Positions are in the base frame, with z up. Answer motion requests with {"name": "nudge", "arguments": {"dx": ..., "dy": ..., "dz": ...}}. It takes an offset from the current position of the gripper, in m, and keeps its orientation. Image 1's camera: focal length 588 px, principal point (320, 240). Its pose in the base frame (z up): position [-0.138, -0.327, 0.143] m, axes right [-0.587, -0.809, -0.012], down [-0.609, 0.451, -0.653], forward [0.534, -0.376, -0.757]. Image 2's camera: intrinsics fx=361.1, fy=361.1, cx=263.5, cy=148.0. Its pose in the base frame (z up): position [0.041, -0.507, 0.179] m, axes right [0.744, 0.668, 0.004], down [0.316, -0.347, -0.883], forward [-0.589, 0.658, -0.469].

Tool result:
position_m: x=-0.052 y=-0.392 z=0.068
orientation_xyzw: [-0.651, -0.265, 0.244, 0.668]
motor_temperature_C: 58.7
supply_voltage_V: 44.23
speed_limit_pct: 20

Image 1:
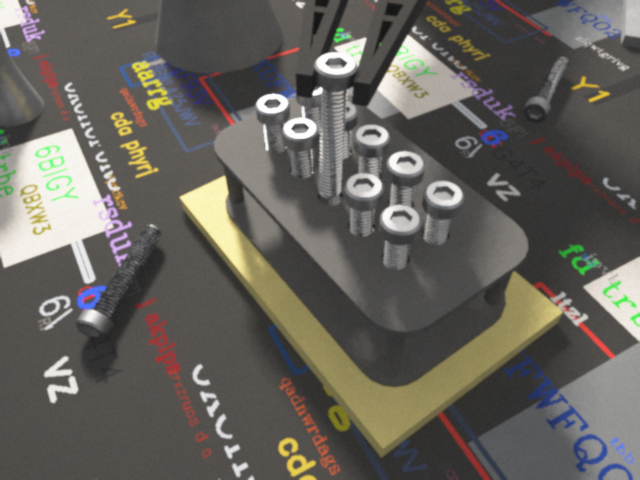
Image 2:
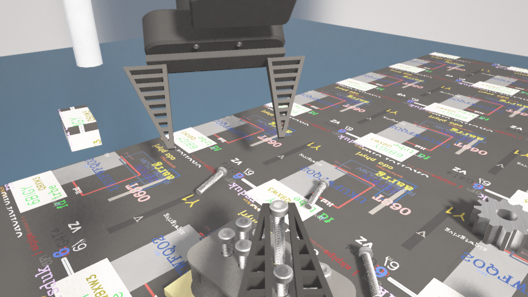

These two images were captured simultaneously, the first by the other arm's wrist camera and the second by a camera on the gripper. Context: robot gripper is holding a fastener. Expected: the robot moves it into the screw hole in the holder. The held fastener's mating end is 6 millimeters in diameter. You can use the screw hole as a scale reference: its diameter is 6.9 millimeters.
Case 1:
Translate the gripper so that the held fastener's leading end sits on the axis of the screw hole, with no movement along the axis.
{"name": "nudge", "arguments": {"dx": -0.001, "dy": 0.000, "dz": 0.000}}
